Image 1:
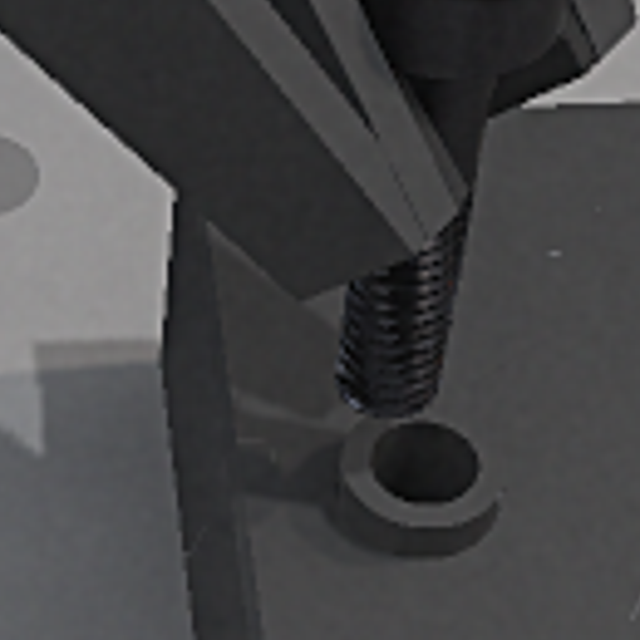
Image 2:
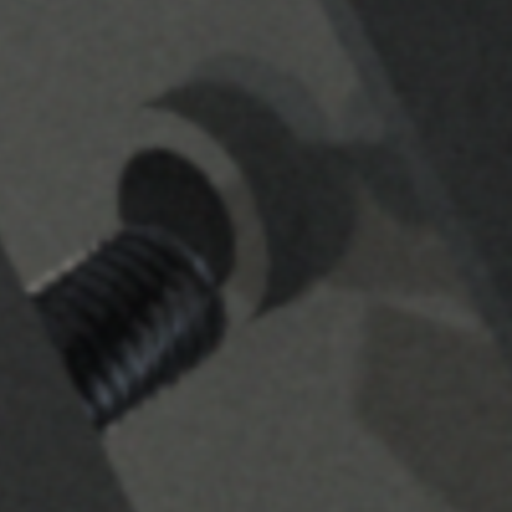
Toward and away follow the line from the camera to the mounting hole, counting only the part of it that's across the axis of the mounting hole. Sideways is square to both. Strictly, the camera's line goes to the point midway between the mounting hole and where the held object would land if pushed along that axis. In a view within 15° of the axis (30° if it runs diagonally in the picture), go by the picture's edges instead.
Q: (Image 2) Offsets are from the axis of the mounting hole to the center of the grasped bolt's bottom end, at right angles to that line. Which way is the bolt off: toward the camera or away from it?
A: Toward the camera, 3.2 mm.

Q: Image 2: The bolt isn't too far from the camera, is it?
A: No, it isn't.

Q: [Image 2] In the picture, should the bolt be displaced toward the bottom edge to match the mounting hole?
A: No

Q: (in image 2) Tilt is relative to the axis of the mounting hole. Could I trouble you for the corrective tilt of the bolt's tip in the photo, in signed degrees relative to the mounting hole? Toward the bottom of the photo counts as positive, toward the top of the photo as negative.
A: +5.2°

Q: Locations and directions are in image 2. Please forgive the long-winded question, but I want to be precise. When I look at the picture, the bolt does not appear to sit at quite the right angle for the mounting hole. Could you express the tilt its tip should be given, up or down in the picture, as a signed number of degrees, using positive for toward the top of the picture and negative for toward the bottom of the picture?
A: -5.2°
